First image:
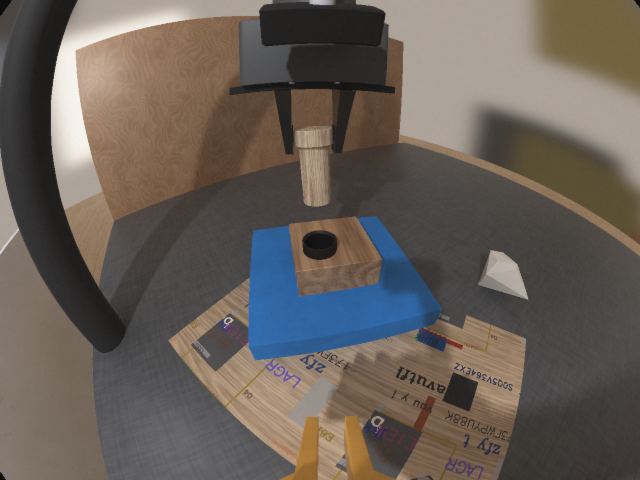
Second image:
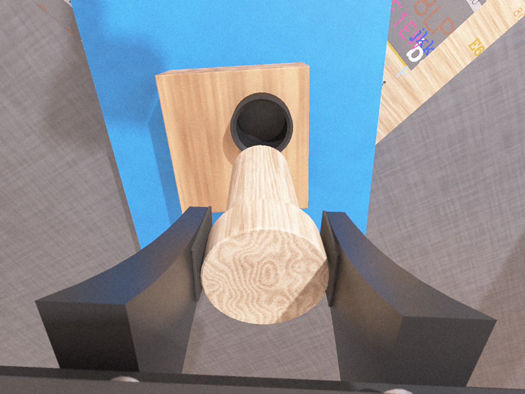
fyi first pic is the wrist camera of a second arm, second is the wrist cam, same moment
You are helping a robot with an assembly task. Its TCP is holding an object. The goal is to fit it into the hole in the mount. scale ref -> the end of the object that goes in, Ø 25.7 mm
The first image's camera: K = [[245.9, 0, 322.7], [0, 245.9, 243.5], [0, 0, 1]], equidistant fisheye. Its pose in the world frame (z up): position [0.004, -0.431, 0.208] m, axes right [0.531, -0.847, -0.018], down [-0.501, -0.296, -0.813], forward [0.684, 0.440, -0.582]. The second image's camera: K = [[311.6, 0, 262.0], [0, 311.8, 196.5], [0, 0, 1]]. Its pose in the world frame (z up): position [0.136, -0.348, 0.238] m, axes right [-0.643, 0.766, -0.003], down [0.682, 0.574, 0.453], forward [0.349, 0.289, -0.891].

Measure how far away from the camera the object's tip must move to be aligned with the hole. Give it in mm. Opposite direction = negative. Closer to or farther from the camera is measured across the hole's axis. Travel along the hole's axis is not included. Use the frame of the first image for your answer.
-10.2
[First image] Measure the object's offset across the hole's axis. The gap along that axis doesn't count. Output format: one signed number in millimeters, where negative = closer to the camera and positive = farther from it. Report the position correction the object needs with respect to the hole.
-10.2
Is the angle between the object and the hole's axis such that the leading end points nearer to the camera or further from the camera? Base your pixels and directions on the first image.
Nearer
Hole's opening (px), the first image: [319, 239]
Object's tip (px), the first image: [317, 200]
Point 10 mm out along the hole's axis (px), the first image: [319, 231]
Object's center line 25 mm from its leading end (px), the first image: [315, 175]
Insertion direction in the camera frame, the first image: [0.02, 0.81, 0.58]
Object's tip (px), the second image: [260, 172]
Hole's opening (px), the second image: [261, 128]
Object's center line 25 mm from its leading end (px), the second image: [261, 200]
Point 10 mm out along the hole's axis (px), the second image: [261, 133]
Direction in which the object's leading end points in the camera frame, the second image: [-0.03, -0.48, 0.87]
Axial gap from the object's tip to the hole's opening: 37.5 mm
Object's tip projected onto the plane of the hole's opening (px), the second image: [261, 146]
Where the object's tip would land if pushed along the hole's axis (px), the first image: [318, 233]
